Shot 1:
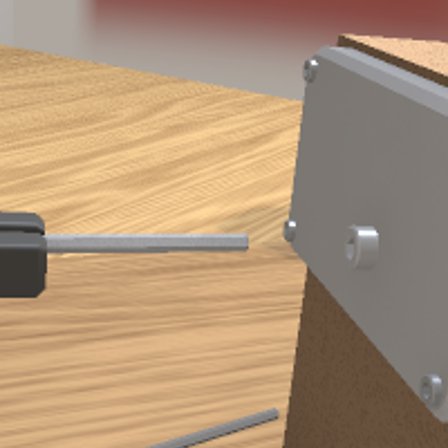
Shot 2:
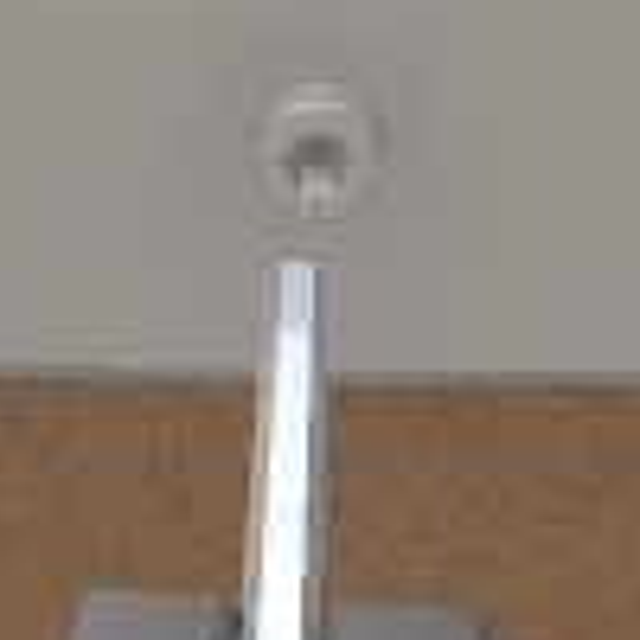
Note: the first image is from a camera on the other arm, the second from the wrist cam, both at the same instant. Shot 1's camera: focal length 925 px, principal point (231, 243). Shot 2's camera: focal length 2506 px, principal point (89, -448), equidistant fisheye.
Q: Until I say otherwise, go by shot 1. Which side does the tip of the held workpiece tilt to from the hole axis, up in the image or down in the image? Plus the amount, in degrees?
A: Up, 1°
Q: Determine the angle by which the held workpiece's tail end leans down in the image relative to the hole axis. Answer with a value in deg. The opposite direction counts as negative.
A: 1
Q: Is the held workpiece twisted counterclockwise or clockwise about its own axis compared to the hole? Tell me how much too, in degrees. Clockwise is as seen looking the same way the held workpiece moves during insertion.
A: Unclear from this view: somewhere between 21° clockwise and 8° counterclockwise. I'd look again from closer, or from another side.
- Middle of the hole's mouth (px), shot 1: (349, 247)
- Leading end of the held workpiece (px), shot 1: (247, 242)
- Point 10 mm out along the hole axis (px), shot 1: (296, 246)
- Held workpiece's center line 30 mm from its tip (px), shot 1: (72, 244)
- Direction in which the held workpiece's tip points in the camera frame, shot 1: [0.97, -0.01, 0.24]
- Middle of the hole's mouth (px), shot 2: (317, 165)
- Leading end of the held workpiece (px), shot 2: (297, 285)
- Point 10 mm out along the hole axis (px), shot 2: (314, 227)
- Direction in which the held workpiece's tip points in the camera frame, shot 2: [0.10, -0.14, 0.99]
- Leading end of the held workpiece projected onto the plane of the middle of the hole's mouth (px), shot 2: (304, 160)
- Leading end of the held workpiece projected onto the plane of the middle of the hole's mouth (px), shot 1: (348, 244)
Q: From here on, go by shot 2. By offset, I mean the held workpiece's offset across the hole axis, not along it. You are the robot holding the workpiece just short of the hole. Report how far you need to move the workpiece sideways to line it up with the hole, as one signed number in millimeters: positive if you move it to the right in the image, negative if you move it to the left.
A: +1 mm
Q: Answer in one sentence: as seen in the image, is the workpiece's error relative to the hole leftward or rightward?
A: Its error is leftward.
